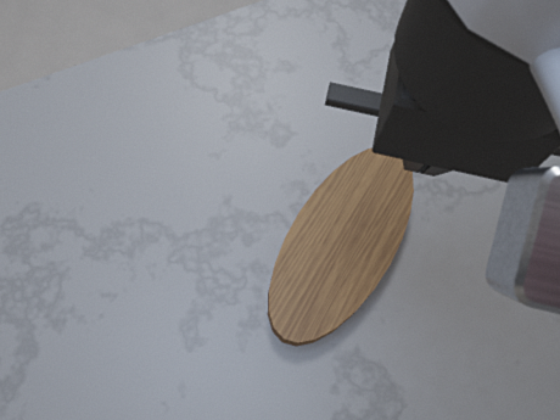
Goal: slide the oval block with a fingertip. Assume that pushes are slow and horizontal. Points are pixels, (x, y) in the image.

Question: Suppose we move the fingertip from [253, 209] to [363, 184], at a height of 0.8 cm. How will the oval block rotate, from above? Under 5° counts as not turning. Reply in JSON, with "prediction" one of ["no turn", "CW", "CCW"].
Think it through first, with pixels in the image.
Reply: In the image, it goes mostly right.
The center of mass is at [342, 241].
The push's line passes above the center of mass.
Pushing right, above the center of mass, turns it clockwise.
Answer: {"prediction": "CW"}
